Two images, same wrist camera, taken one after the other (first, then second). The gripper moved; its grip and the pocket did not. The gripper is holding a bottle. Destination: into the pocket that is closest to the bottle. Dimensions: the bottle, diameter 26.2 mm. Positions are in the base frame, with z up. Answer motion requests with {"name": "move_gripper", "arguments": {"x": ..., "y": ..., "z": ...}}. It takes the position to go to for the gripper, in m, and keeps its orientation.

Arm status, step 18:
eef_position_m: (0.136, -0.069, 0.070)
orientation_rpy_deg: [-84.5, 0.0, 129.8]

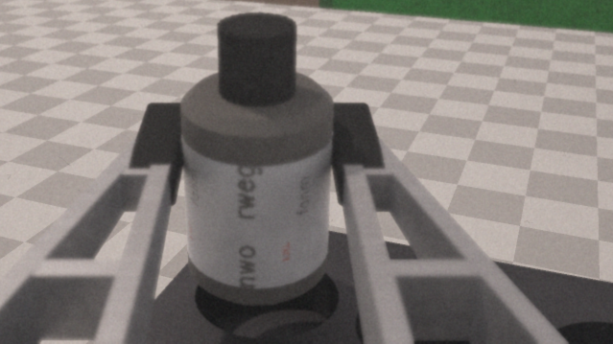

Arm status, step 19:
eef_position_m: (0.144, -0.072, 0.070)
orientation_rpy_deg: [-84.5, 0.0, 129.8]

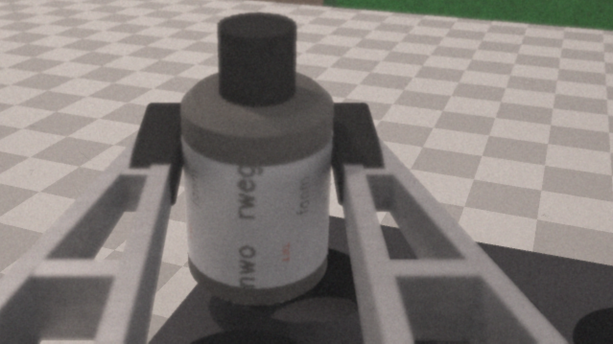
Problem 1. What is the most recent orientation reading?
[-84.5, 0.0, 129.8]
